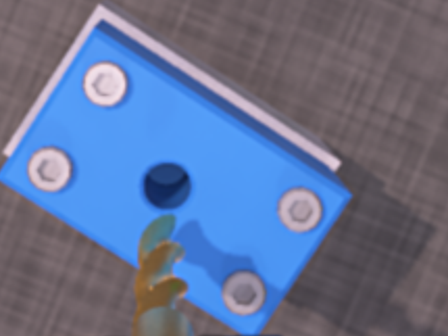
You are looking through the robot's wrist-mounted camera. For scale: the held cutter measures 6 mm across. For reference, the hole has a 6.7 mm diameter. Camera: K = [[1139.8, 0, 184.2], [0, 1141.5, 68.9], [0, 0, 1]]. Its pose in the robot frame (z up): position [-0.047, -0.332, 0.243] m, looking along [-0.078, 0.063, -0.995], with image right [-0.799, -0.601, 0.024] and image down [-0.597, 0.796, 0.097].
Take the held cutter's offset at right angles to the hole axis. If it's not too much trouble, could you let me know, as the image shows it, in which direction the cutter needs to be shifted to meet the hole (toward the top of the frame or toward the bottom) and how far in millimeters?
Toward the top of the frame, 4.7 mm
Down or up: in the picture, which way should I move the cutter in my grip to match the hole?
up
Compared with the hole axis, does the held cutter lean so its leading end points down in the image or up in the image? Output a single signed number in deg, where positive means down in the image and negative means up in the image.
0
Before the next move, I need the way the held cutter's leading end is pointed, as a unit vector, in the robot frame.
[0.00, 0.00, -1.00]
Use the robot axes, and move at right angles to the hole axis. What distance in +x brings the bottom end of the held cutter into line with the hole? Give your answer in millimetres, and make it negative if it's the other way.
2.1
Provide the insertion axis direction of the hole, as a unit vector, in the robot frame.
[0.00, 0.00, -1.00]
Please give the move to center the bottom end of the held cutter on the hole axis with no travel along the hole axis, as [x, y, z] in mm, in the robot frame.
[2.1, -4.3, 0.0]
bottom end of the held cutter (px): (160, 232)
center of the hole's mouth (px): (167, 187)
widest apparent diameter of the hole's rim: 48 px
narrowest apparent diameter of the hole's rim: 47 px
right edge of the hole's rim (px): (191, 187)
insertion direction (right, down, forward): [-0.02, -0.10, 0.99]
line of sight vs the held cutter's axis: 14 degrees
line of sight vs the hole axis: 11 degrees
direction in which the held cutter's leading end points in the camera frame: [-0.02, -0.10, 0.99]
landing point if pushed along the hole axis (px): (160, 221)
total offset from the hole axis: 4.8 mm
